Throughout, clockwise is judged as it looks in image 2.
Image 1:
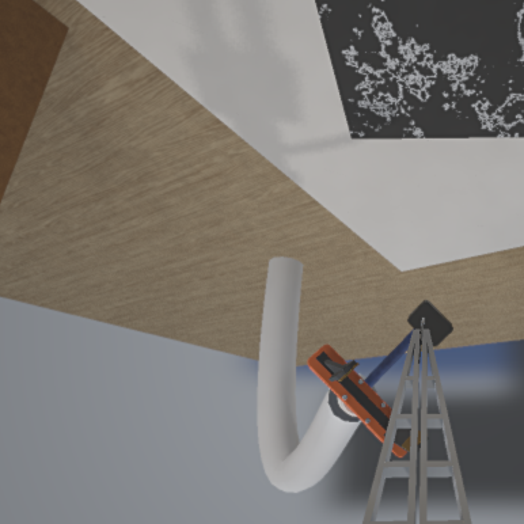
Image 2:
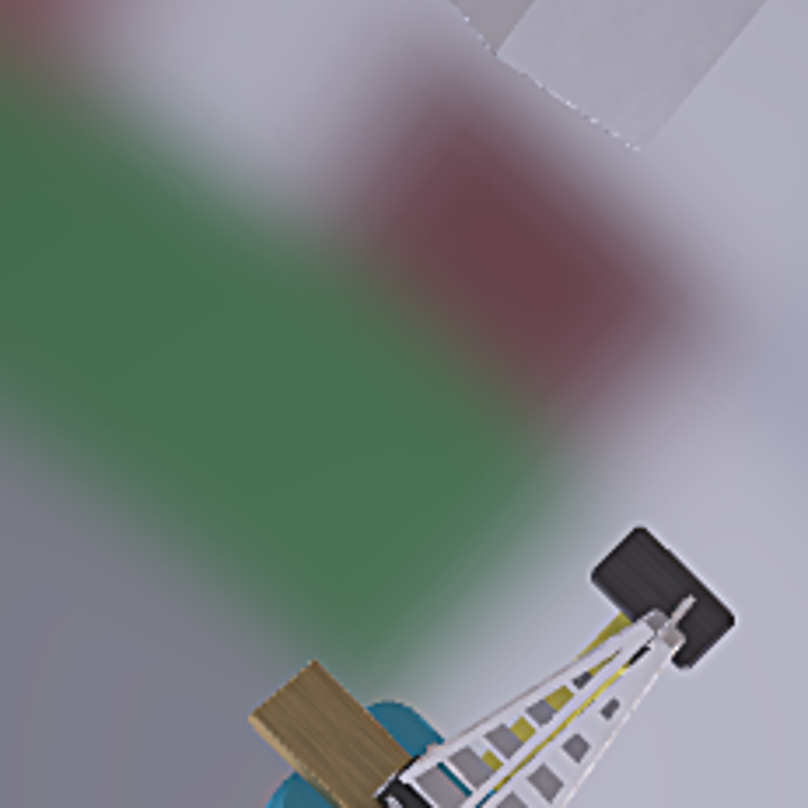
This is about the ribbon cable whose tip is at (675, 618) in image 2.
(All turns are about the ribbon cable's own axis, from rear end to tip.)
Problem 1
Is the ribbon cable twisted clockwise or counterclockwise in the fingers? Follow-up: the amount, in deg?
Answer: Counterclockwise, 7°
